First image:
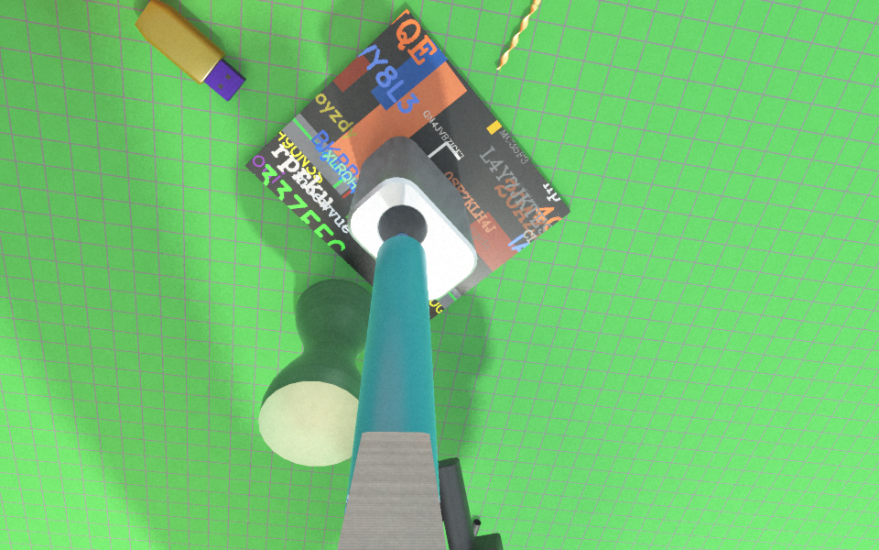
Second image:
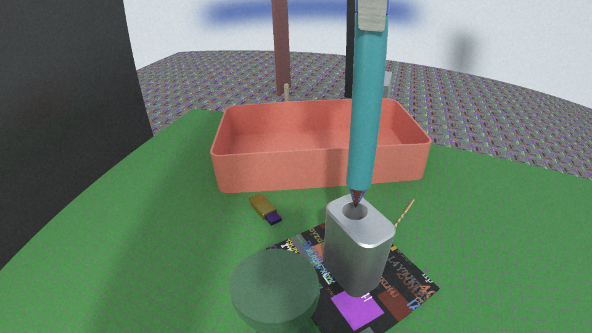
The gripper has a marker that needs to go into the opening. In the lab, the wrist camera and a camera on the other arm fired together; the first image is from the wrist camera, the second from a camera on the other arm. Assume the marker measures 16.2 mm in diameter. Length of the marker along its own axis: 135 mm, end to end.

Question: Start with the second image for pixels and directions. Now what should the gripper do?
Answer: It's lined up and straight, so slide it straight in.
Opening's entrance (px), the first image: (402, 228)
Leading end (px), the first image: (402, 233)
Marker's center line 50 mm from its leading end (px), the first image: (400, 302)
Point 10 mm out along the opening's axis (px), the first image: (402, 239)
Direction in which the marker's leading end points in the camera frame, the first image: [-0.04, -0.45, 0.89]
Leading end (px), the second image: (355, 206)
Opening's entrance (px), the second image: (354, 210)
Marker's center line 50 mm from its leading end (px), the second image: (363, 142)
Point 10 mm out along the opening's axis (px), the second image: (356, 199)
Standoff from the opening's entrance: 3.7 mm
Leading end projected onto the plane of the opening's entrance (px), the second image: (354, 210)
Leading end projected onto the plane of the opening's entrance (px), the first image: (402, 229)
